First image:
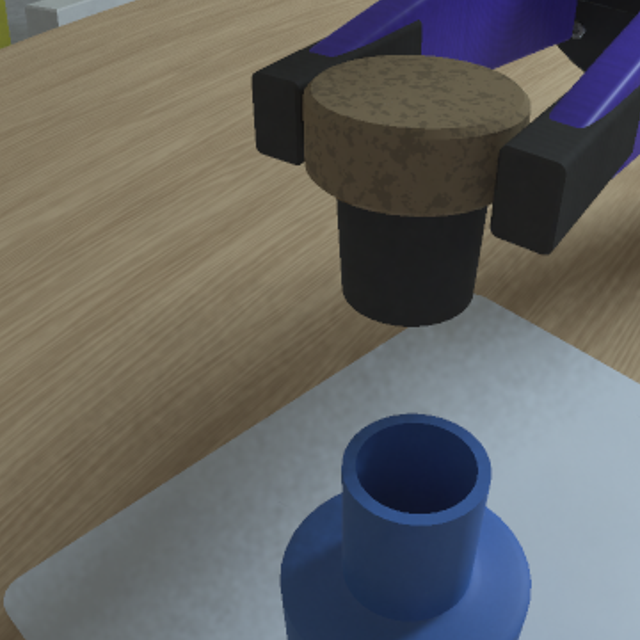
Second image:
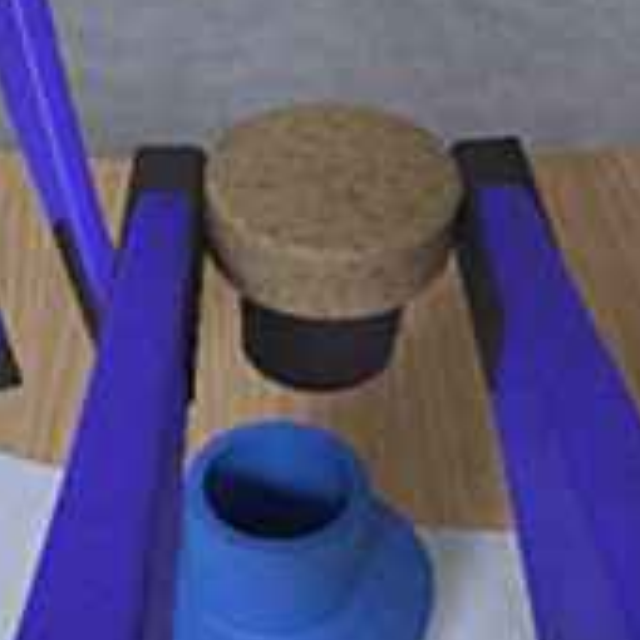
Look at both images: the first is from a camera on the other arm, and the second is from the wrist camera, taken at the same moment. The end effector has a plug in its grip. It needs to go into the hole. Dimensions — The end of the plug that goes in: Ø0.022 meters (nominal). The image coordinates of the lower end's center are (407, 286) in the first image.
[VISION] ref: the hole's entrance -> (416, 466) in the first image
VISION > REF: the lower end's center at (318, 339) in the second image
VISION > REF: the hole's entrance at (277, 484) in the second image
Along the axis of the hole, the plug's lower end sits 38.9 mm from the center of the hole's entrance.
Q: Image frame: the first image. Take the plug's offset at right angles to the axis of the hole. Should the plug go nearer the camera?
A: Yes
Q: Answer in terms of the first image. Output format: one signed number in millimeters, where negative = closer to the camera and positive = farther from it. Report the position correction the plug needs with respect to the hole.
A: -2
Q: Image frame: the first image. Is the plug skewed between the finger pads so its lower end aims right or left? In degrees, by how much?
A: 2° right
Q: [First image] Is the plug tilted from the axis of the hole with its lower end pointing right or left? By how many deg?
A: 1° right
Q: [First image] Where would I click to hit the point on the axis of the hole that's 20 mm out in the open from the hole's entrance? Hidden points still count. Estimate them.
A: (424, 386)
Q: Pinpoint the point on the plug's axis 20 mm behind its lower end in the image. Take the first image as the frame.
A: (413, 171)
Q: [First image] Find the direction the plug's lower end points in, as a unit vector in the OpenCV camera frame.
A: [-0.04, 0.77, 0.64]
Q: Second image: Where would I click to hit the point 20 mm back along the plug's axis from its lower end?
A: (327, 242)
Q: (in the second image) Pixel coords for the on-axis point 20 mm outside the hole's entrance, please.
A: (281, 416)
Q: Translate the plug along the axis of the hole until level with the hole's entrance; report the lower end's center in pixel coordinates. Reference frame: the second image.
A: (306, 483)
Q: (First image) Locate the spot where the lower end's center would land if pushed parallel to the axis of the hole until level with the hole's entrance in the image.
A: (396, 456)
